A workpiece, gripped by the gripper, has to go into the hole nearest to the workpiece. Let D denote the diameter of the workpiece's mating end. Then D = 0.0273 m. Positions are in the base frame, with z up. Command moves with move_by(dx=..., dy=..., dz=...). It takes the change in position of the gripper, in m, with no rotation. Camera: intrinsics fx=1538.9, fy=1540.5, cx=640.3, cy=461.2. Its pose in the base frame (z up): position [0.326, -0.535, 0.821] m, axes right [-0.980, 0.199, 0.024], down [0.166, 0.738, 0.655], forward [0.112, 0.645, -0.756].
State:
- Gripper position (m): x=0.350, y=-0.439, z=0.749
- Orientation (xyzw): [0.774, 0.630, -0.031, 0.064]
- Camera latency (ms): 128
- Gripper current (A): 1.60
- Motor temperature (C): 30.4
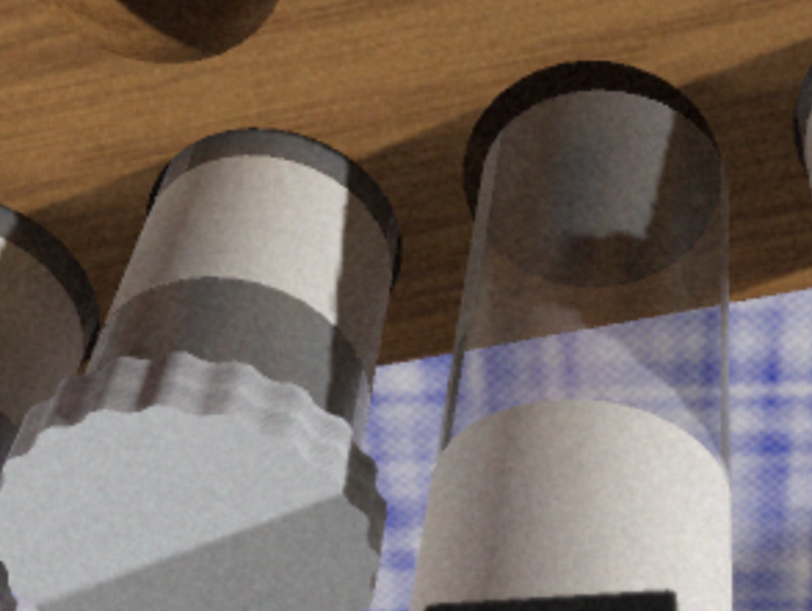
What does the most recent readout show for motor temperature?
30.4 C

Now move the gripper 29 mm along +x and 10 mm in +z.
move_by(dx=0.029, dy=0.000, dz=0.010)
